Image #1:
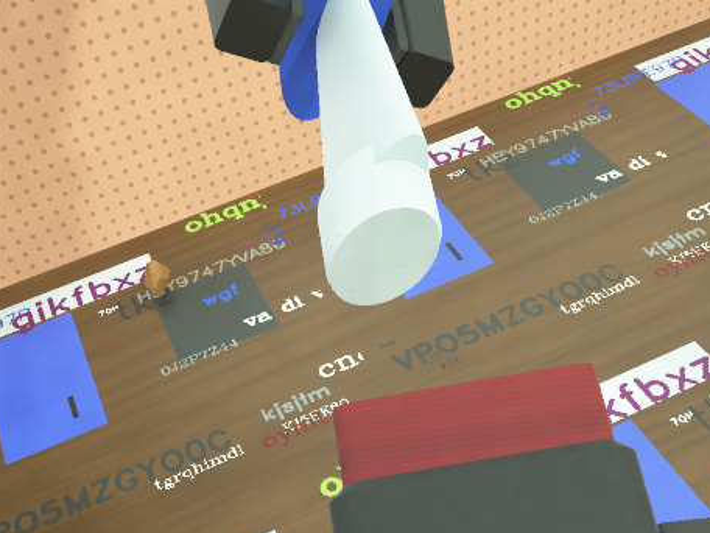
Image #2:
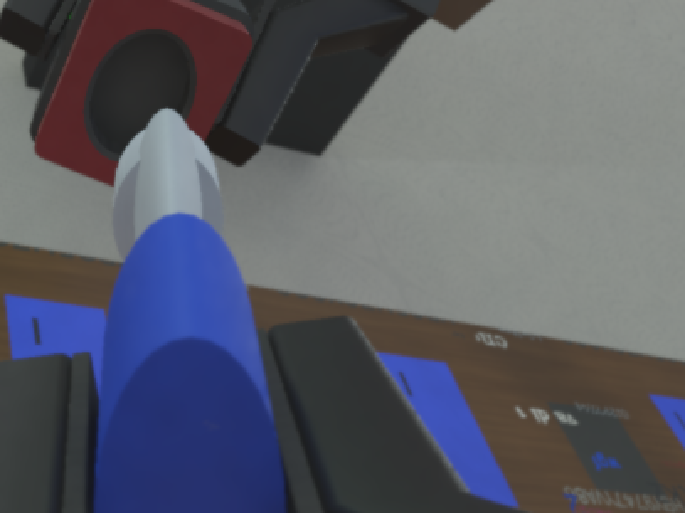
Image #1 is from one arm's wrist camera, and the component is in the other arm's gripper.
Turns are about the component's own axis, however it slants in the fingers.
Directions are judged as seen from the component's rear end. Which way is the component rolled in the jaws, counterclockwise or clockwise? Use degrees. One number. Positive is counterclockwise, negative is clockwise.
-6.8

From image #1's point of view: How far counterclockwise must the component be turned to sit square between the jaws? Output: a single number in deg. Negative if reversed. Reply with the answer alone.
-6.8

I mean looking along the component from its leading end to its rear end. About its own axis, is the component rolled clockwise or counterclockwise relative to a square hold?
Counterclockwise

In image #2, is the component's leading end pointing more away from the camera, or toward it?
Away
